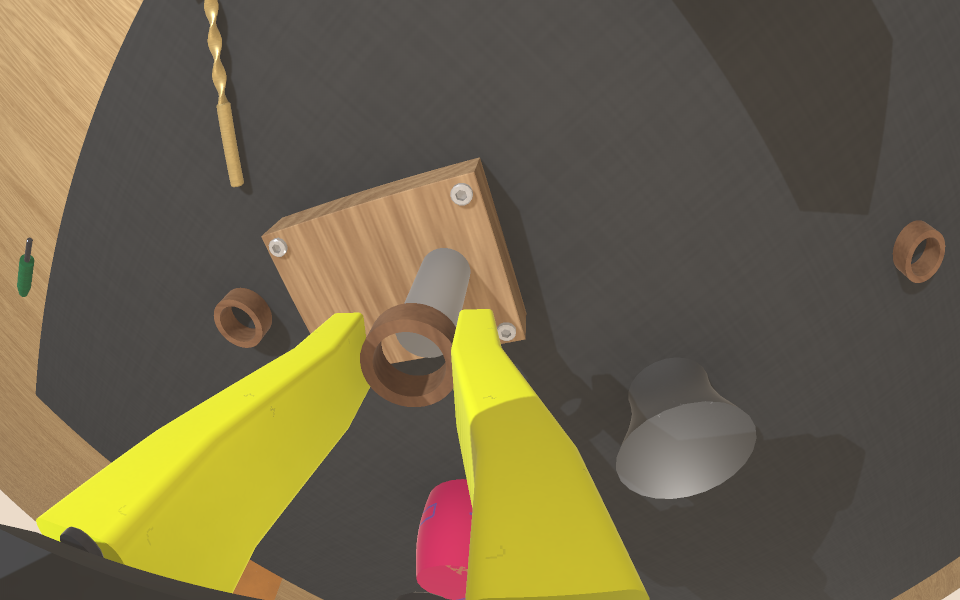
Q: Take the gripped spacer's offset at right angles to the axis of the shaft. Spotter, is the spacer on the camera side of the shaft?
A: No
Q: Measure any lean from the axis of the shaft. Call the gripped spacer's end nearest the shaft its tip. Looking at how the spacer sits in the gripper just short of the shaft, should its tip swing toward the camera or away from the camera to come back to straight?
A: Its tip should swing 10° toward the camera.
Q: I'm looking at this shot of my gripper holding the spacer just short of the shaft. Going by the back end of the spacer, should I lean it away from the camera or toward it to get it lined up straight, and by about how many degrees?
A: Away from the camera, 10°
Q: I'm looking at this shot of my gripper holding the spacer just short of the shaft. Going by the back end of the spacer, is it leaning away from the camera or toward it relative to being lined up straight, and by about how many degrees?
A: Toward the camera, 10°
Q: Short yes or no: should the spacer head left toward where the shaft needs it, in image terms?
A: No
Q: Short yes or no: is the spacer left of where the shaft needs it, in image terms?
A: Yes
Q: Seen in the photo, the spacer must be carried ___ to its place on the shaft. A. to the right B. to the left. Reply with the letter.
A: A
